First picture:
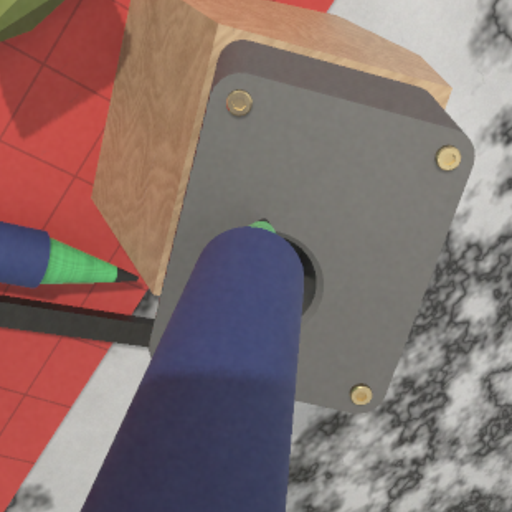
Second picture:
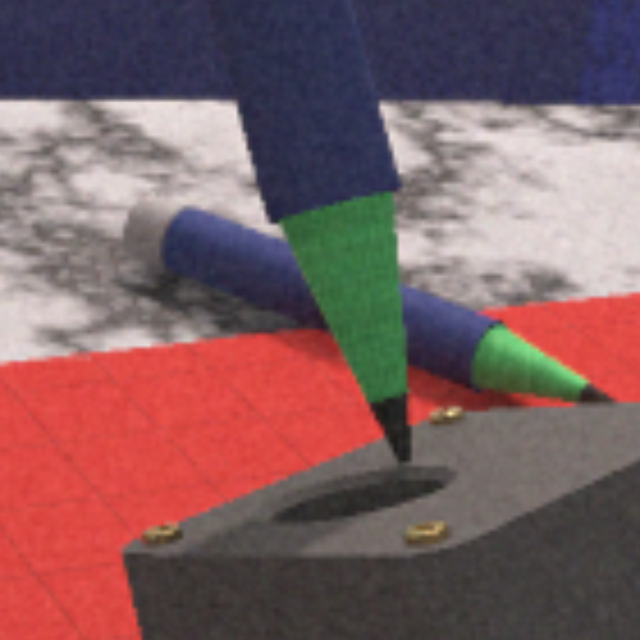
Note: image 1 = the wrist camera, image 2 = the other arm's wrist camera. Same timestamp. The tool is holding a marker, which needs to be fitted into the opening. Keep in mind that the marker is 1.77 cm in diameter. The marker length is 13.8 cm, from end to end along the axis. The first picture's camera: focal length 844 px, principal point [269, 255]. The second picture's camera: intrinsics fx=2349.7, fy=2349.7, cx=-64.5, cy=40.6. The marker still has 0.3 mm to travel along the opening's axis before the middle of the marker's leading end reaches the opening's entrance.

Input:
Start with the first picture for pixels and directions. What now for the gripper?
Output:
Swing the marker's back end 4.8° to the right and 5.3° away from the viewer, pivoting on its leading end. Move the marker 0.0142 m away from the viewer. Then guide it straight in.
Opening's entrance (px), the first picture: [262, 286]
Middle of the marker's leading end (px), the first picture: [264, 222]
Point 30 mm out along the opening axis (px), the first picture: [264, 362]
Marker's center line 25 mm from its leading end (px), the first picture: [253, 263]
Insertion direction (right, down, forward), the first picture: [-0.02, -0.40, 0.92]
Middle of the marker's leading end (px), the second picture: [405, 461]
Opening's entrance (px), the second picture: [354, 494]
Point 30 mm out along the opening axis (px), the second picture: [297, 251]
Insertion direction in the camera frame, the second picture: [0.23, 0.97, -0.03]
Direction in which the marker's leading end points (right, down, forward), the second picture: [0.24, 0.96, -0.15]
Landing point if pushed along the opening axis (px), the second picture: [405, 463]
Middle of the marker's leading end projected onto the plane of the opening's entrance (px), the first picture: [264, 222]
